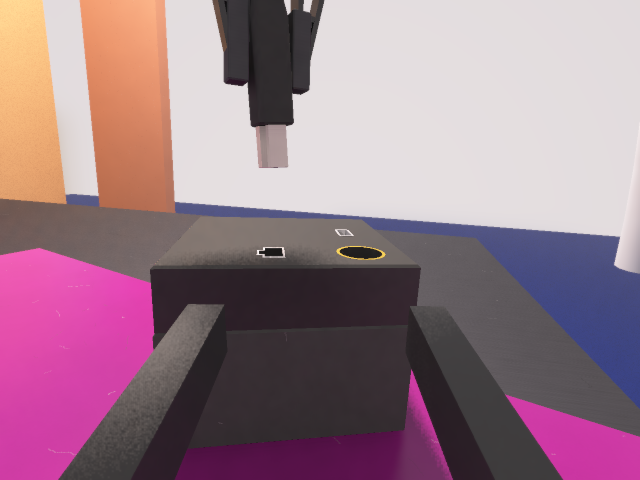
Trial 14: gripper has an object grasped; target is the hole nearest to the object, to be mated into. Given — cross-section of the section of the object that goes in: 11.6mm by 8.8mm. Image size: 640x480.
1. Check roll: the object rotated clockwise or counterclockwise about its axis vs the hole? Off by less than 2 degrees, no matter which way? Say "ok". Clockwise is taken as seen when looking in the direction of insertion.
Counterclockwise
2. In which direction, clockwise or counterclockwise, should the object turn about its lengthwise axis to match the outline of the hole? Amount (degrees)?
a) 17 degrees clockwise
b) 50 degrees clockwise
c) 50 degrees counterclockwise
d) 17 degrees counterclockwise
a
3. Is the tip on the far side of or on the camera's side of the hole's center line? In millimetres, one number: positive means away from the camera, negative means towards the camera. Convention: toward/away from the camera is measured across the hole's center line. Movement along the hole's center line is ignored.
0.1
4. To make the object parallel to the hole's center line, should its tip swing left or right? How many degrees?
Left, 5 degrees
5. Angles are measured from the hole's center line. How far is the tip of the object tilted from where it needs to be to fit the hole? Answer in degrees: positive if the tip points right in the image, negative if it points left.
+5°
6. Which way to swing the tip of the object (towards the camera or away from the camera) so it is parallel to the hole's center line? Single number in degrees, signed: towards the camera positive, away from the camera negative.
-2
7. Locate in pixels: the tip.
(274,167)
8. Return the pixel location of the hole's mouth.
(273,252)
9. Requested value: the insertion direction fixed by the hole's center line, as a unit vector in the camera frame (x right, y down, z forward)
[-0.05, 0.97, 0.23]
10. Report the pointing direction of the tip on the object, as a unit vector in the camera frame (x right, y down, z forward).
[0.03, 0.98, 0.21]
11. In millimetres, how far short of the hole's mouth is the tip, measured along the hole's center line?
33.0 mm
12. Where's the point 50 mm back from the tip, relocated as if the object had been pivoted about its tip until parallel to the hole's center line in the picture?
(276,19)
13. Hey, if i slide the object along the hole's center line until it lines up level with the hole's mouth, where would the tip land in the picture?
(273,252)
